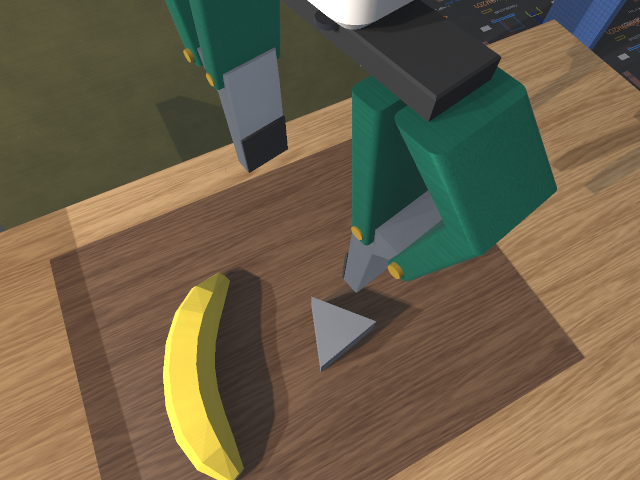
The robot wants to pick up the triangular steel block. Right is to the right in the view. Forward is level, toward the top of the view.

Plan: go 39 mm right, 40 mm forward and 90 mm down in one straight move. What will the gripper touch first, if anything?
Nothing
